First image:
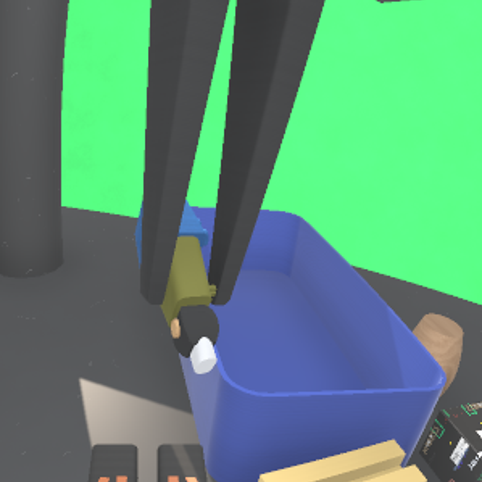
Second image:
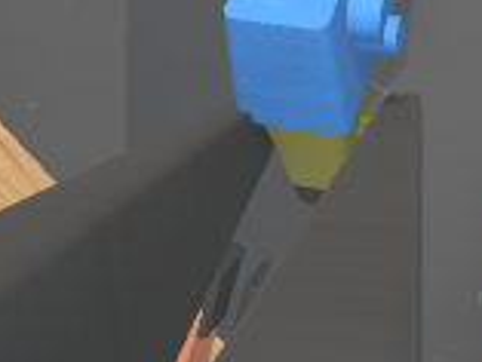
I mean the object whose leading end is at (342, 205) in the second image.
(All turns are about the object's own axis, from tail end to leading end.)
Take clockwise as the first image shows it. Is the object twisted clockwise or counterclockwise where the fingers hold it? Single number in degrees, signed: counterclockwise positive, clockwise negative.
+9

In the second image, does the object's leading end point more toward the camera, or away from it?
away

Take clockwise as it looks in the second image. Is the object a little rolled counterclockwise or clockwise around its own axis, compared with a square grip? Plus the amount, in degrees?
clockwise, 9 deg
